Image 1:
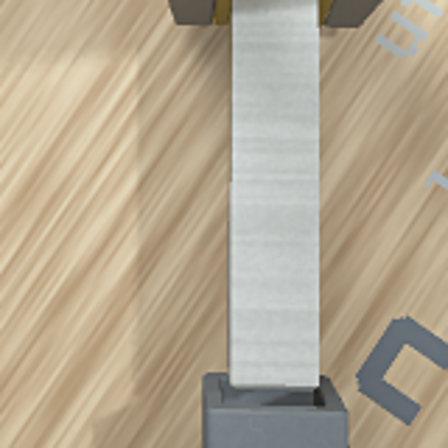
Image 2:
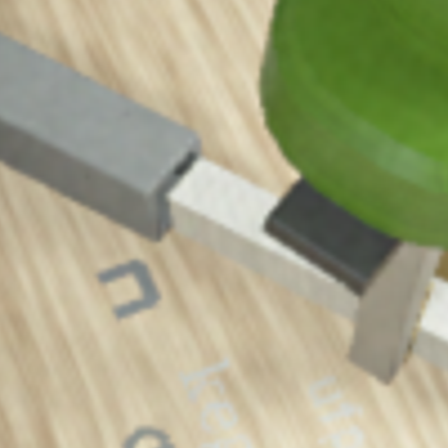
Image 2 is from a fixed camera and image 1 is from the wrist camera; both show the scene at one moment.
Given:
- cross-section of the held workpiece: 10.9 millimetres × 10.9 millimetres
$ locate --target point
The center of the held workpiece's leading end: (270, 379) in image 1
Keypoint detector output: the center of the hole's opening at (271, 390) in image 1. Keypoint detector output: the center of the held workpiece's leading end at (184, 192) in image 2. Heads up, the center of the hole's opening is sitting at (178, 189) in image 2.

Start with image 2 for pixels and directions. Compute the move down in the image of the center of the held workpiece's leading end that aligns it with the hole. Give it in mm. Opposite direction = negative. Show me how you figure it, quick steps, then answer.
Tip at (184, 192), hole at (178, 189)
Gap along the axis ≈ 1.5 mm
Pushed straight in, it lands at (178, 189)
Its miss has a component of 0.1 px up in the image
Scale that way ≈ 5.17 px/mm
Offset = 0.1 / 5.17 = 0.0 mm
=> 0.0
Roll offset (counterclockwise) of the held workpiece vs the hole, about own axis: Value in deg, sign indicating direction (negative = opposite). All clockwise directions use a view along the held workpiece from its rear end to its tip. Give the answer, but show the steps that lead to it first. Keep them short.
Across its tip, its midline runs from (170, 209) to (199, 175)
Matched to the hole, that would run from (170, 209) to (199, 175)
So it's rolled about 0°
=> 0
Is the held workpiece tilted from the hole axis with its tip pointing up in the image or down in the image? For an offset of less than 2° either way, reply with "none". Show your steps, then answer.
Tip at (184, 192)
50 mm back along its center line: (400, 303)
If it were straight, that would be at (400, 303)
The difference has a component of 0.6 px up in the image
At about 5.28 px/mm, that's 0.6 / 5.28 = 0.1 mm
Its rear end leans asin(0.1 / 50) = 0° that way
=> none
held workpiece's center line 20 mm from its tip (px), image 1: (271, 221)
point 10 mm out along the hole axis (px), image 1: (271, 311)
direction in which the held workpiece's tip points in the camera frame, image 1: [-0.01, 1.00, -0.09]
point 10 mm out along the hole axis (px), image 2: (220, 211)
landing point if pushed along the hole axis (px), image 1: (270, 390)
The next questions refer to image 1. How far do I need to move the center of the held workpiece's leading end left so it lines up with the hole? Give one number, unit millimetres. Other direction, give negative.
0.0
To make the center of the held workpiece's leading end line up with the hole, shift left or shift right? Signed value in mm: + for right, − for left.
0.0
